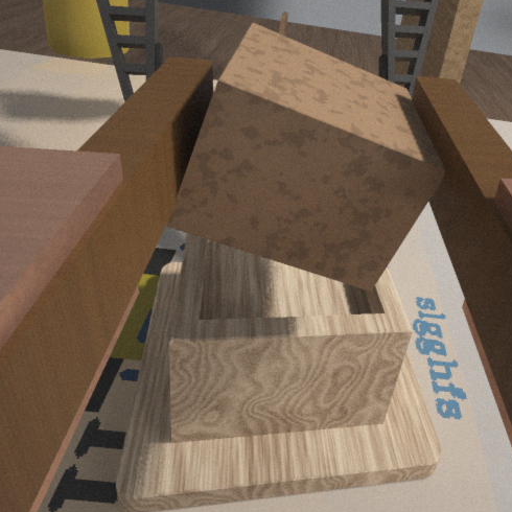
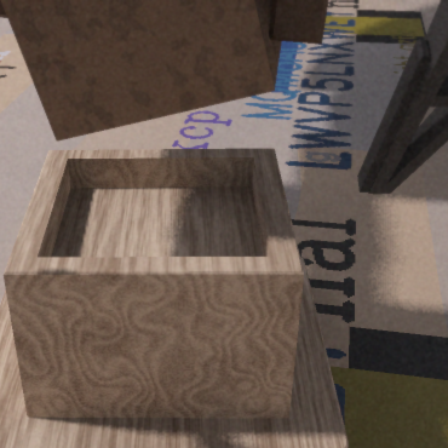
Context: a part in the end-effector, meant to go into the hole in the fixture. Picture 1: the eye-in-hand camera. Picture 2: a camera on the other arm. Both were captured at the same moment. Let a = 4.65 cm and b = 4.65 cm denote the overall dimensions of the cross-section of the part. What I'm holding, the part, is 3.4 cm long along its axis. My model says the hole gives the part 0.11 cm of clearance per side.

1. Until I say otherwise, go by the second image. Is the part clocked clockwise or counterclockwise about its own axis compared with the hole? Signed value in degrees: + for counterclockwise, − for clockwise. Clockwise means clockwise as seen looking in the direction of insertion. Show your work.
Across its bottom, its midline runs from (84, 101) to (280, 53)
Matched to the hole, that would run from (82, 106) to (280, 48)
So it's rolled about 8° clockwise
=> -8
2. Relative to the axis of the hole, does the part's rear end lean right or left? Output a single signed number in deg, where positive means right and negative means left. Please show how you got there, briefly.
Bottom at (178, 78)
10 mm back along its center line: (165, 34)
If it were straight, that would be at (178, 33)
The difference has a component of 12.4 px left
At about 4.58 px/mm, that's 12.4 / 4.58 = 2.7 mm
Its rear end leans asin(2.7 / 10) = 16° that way, so its bottom points right
=> -16
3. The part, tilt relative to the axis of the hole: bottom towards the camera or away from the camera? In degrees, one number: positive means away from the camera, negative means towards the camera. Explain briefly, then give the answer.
If it were straight, the part would be seen about 71° from end-on
It's seen about 74° from end-on
Its rear end leans 74 - 71 = 3° away from the camera, so its bottom points towards the camera
=> -3
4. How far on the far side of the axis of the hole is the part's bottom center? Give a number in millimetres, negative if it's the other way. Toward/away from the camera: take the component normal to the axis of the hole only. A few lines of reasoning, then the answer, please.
The second image: bottom at (178, 78), hole at (157, 201)
The first image: bottom at (281, 200), hole at (287, 253)
Let g be the gap along the axis, d the offset away from the second image's camera, and s the offset to the right in the second image
s ≈ 5.4 mm
In the second image it looks 27.5 mm out along the axis: 0.88 g + 0.47 d - 0.01 s = 27.5
In the first image it looks 13.0 mm out along the axis: 0.76 g - 0.64 d - 0.13 s = 13.0
Solving: g = 26.2 mm, d = 9.7 mm
=> 9.7
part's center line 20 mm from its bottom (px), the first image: (311, 136)
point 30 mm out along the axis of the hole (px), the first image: (298, 168)
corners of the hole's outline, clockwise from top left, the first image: (209, 205), (348, 207), (384, 313), (198, 319)
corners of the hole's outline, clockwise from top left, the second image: (67, 158), (253, 157), (271, 256), (37, 257)
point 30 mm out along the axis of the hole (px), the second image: (153, 75)
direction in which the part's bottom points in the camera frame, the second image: [0.29, 0.81, 0.51]
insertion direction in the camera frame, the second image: [0.02, 0.82, 0.57]
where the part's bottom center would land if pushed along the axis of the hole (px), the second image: (179, 182)
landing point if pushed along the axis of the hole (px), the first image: (272, 276)
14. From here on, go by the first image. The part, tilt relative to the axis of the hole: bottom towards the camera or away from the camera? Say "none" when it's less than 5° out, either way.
none
